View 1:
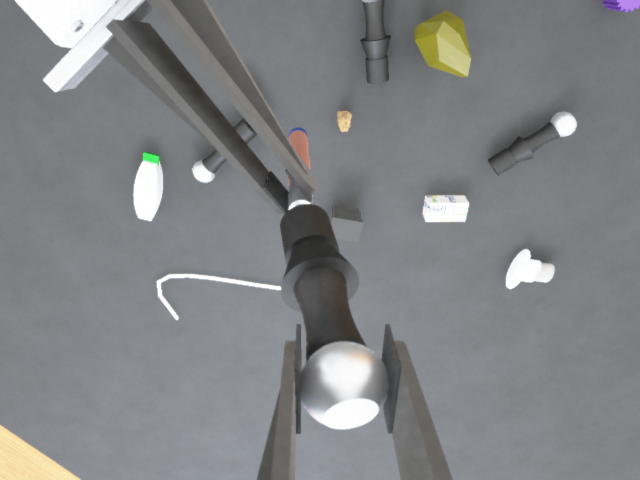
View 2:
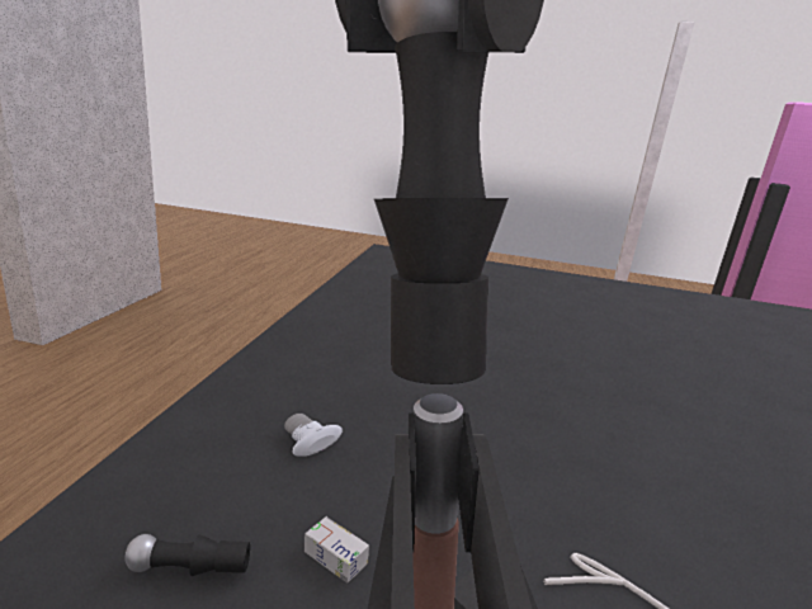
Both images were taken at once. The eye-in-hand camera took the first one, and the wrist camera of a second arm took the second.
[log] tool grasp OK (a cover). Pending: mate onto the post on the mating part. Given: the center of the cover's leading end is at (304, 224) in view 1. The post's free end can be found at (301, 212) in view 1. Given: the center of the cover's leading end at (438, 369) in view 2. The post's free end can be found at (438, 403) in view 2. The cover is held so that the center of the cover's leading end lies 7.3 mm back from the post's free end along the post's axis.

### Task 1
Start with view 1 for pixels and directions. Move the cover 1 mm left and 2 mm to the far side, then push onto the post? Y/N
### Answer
No. That move goes the wrong way. Tilt the cover's rear end 6 deg left and 9 deg to the near side, pivoting on its leading end. Move the cover 1 mm left and 2 mm to the near side. Then guide it straight on.
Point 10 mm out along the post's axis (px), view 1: (301, 224)
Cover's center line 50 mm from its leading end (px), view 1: (328, 319)
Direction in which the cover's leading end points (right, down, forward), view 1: [-0.16, -0.63, 0.76]
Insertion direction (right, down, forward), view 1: [-0.04, -0.51, 0.86]
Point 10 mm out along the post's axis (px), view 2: (439, 362)
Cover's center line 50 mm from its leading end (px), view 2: (441, 123)
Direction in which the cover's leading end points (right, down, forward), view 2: [0.00, 0.98, 0.19]
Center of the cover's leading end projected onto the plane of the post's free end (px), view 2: (437, 398)
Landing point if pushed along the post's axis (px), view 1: (304, 215)
